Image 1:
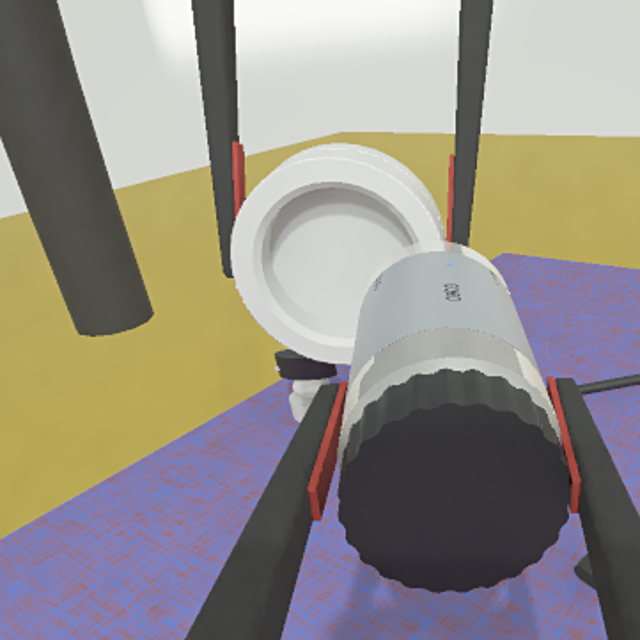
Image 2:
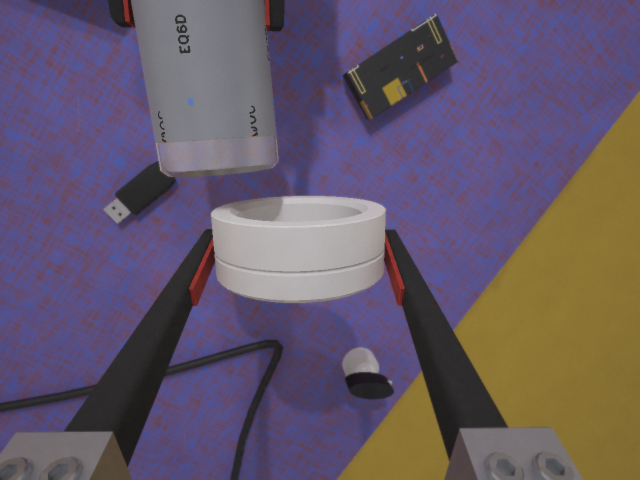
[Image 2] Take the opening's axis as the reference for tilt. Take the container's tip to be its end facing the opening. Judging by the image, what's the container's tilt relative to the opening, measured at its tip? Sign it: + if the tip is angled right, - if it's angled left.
3°
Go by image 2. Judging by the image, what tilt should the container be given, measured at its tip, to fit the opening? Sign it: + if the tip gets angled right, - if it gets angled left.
-3°
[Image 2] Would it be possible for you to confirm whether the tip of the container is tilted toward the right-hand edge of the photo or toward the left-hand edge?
It is tilted toward the right-hand edge.
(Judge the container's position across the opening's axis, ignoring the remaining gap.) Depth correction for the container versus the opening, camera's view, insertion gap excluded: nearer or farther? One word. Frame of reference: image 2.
nearer
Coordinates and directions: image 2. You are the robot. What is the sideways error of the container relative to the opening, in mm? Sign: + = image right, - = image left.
-27.0 mm
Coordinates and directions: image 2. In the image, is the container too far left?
Yes
